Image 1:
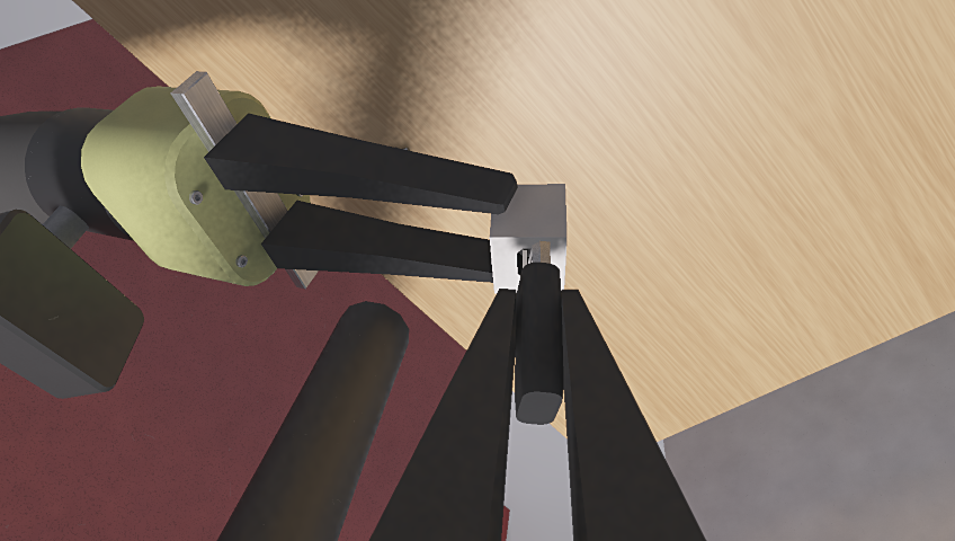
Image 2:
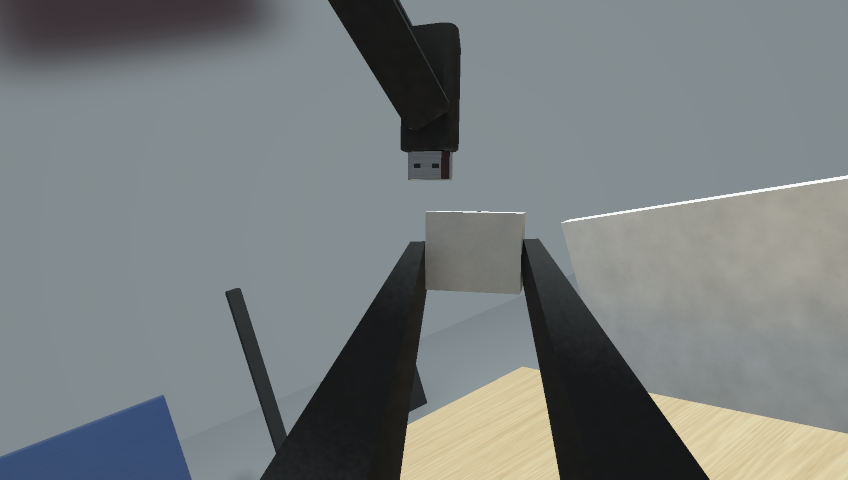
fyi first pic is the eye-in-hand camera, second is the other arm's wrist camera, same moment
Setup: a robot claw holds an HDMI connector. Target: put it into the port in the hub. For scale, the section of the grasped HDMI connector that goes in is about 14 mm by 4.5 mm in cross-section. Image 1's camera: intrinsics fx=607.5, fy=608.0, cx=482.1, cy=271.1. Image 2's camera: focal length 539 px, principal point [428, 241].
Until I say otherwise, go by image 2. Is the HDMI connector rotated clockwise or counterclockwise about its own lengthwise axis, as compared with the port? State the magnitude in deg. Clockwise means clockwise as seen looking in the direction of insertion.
10 degrees clockwise

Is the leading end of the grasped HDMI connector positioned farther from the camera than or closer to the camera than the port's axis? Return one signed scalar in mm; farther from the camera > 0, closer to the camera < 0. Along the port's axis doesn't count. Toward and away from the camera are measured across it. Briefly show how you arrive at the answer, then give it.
Image 2: tip at [428, 180], port at [472, 211]
Image 1: tip at [537, 256], port at [524, 263]
Let g be the gap along the axis, d the offset away from image 2's camera, and s the offset to the right in image 2
s ≈ -13.6 mm
In image 2 it looks 9.6 mm out along the axis: 1.0 g = 9.6
In image 1 it looks 3.5 mm across the axis (right is positive): 0.98 d + 0.2 s = 3.5
Solving: g = 9.6 mm, d = 6.3 mm
Final answer: 6.3

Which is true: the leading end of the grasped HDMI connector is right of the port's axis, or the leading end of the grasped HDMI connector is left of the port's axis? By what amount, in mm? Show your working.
Tip at [428, 180], port at [472, 211]
Gap along the axis ≈ 9.6 mm
Pushed straight in, it lands at [428, 210]
Its miss has a component of 44.1 px left
Scale that way ≈ 3.25 px/mm
Offset = 44.1 / 3.25 = 13.6 mm
Final answer: 13.6 mm left
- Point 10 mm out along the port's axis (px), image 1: [524, 289]
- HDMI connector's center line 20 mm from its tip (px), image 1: [537, 315]
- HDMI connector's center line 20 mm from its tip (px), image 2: [429, 115]
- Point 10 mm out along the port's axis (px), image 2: [472, 178]
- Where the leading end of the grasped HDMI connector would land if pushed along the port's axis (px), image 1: [537, 231]
